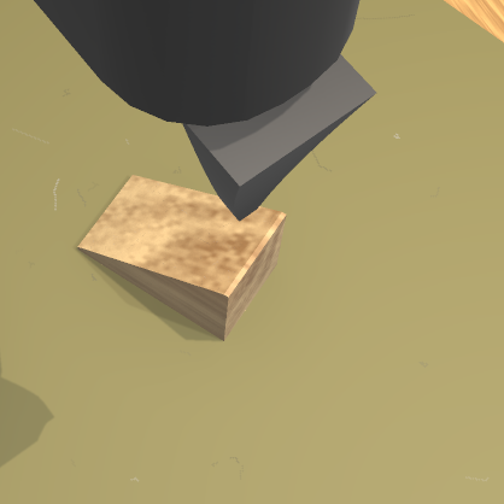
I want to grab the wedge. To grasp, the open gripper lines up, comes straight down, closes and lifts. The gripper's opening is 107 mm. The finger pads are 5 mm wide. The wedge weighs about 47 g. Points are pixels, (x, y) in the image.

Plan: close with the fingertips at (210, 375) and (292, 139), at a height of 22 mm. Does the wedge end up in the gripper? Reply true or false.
true
